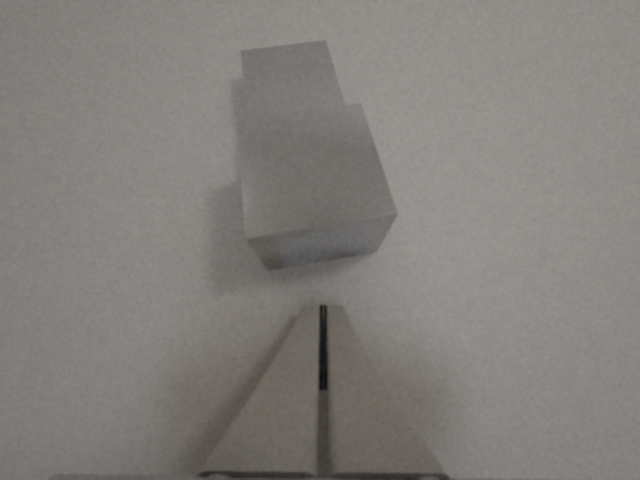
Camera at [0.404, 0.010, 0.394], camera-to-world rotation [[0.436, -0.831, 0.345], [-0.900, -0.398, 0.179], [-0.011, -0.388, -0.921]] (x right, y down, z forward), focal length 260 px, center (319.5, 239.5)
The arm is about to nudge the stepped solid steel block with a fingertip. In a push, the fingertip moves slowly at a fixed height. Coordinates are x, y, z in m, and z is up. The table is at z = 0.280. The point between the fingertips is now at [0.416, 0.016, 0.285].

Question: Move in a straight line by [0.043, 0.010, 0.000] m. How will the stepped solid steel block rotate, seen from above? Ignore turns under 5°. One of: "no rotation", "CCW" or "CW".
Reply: CCW

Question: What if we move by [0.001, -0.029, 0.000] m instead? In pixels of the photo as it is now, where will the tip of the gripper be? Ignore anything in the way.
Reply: [391, 344]
